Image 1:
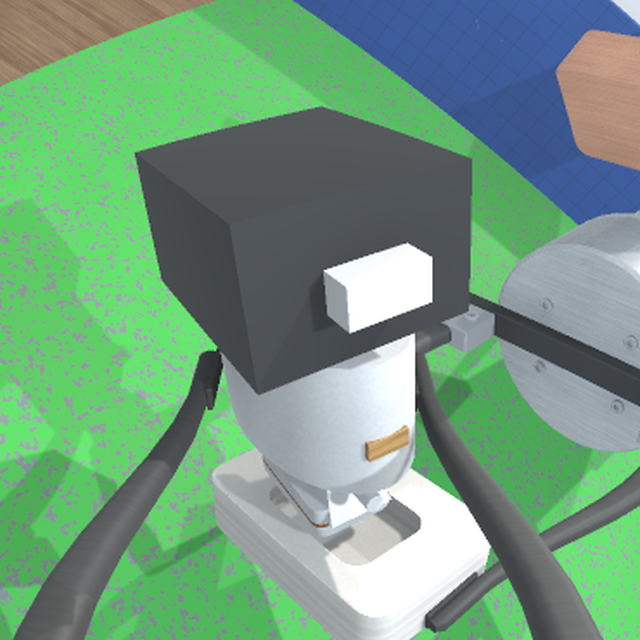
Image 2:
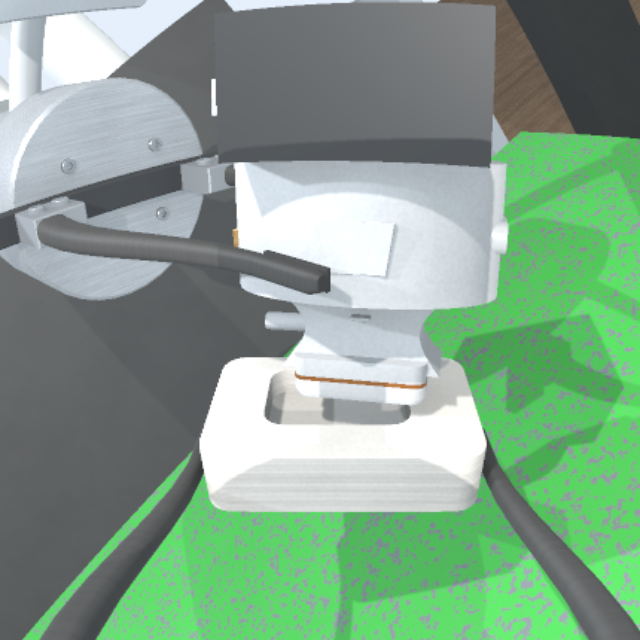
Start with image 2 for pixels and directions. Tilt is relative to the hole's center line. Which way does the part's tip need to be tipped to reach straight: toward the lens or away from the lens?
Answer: Away from the lens, by 7°.
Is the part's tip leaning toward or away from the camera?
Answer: It's leaning toward the camera.
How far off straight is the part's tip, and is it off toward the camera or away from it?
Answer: 7°, toward the camera
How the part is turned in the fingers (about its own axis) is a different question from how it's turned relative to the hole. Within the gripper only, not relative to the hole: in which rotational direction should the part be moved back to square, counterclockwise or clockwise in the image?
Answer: Clockwise
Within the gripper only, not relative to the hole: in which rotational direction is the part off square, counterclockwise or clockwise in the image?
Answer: Counterclockwise
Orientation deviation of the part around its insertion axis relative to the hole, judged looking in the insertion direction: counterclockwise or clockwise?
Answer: clockwise
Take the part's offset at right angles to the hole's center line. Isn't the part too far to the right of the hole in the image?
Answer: Yes
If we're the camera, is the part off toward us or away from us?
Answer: away from us
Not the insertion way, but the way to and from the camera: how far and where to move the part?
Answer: 0.8 mm closer to the camera
